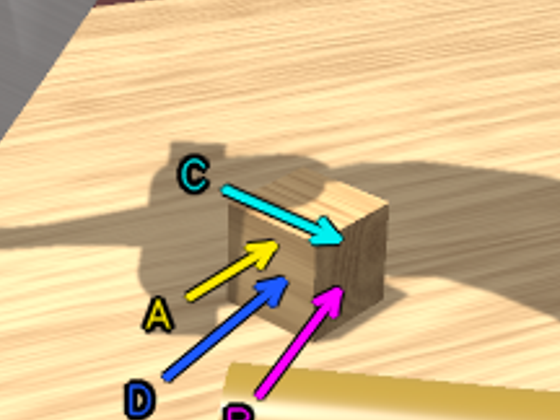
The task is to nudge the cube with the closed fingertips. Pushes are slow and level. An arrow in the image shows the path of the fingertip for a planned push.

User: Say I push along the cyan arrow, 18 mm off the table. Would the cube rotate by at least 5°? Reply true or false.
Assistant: true
